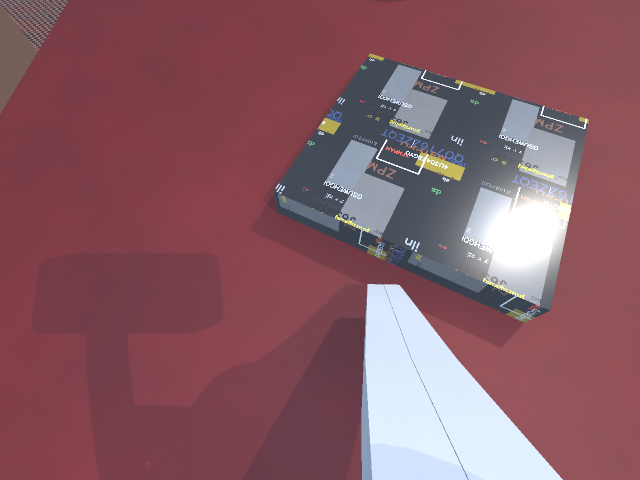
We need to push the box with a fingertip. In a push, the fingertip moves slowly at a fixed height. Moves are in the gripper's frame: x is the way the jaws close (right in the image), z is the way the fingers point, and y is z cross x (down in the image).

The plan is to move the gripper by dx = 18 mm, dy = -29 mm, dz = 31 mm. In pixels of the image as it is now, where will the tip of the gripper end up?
[410, 224]

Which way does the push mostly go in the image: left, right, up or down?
up

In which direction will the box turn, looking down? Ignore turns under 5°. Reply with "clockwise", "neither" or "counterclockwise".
neither
